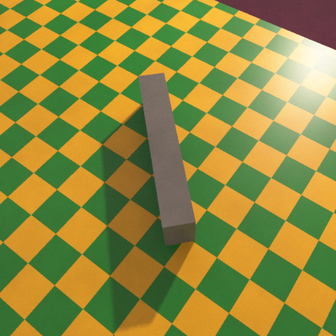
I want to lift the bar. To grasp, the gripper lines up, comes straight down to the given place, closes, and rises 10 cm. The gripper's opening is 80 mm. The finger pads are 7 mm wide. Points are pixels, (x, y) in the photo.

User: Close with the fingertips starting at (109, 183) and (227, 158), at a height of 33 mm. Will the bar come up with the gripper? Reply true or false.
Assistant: false
